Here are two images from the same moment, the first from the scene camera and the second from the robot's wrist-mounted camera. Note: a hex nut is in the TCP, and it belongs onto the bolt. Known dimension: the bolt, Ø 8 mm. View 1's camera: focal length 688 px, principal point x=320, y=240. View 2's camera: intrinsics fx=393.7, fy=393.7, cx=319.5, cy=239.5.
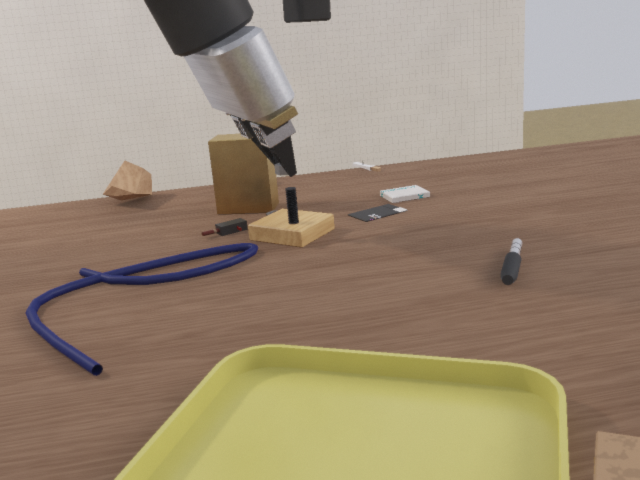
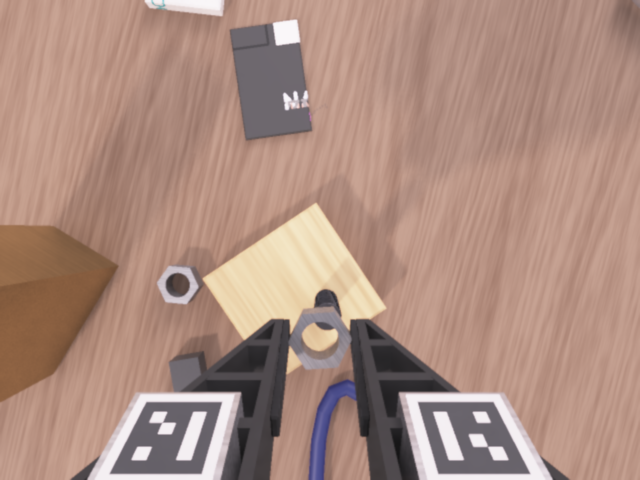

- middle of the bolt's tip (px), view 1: x=290, y=188
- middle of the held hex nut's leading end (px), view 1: x=285, y=173
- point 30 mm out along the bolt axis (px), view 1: x=286, y=145
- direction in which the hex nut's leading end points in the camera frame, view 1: [0.08, 0.94, 0.32]
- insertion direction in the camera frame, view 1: [0.08, 0.94, 0.32]
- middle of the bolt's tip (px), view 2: x=327, y=316
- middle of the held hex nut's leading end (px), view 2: x=320, y=333
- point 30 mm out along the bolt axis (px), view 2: x=330, y=350
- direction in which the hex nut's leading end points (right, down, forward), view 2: [0.00, -0.02, 1.00]
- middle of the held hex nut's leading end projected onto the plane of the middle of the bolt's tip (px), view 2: x=320, y=323
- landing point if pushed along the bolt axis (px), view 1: x=287, y=187

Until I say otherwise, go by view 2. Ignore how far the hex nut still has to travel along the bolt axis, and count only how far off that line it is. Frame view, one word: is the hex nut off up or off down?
down

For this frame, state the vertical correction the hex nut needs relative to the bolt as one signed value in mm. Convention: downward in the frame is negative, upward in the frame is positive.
+1.7 mm

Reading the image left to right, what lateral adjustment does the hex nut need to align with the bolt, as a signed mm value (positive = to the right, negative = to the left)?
+2.1 mm

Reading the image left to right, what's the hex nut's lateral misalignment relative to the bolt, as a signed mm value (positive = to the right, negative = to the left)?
-2.1 mm
